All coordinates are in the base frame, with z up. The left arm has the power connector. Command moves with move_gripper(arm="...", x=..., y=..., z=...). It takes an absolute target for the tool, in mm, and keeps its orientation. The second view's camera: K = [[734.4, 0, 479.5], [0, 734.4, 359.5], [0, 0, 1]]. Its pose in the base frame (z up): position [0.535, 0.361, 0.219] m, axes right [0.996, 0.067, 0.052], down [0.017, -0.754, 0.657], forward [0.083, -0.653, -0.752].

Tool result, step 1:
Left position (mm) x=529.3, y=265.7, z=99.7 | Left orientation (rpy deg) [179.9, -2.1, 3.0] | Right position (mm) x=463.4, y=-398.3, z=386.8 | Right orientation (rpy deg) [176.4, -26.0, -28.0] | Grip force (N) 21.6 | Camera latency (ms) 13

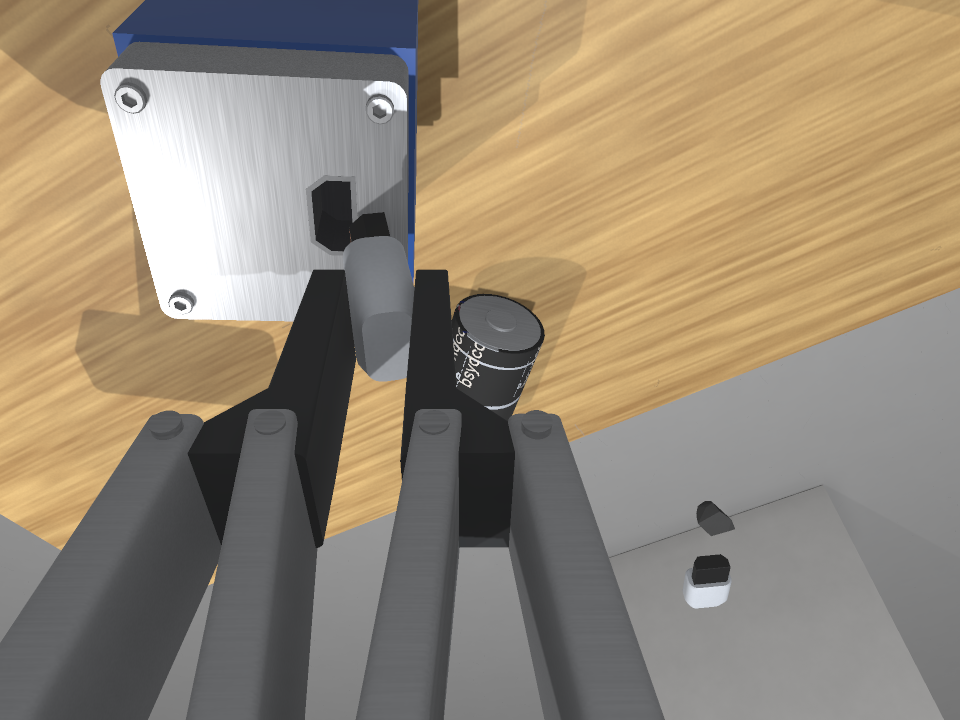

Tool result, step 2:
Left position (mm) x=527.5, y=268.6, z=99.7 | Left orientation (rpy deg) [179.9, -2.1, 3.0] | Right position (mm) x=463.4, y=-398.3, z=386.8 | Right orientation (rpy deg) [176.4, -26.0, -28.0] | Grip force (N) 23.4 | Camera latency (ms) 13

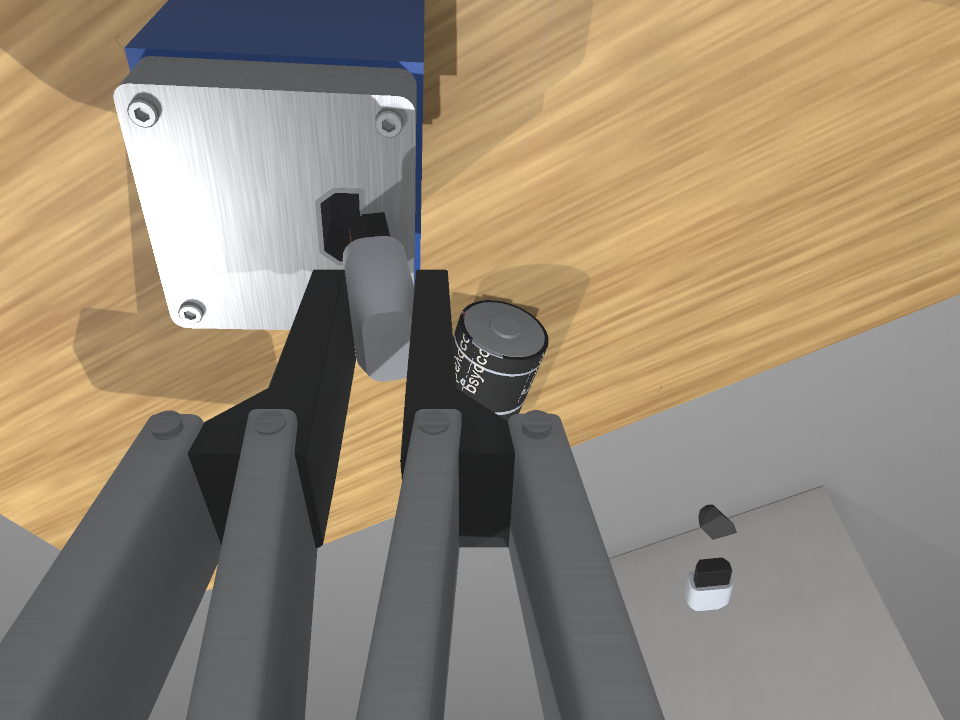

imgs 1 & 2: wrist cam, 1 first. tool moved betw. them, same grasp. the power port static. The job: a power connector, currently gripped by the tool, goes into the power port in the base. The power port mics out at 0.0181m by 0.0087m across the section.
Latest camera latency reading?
13 ms
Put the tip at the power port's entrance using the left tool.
move_gripper(arm="left", x=521.2, y=272.2, z=97.9)
